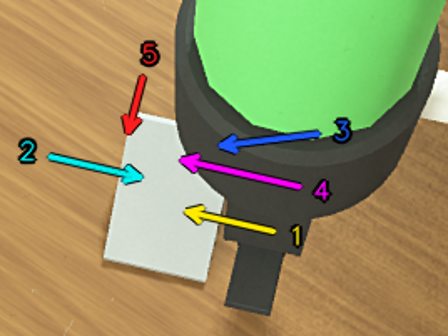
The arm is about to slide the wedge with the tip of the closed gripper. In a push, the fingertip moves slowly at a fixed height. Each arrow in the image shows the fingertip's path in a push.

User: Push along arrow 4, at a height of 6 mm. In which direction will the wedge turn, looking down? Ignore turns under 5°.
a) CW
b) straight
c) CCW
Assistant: c
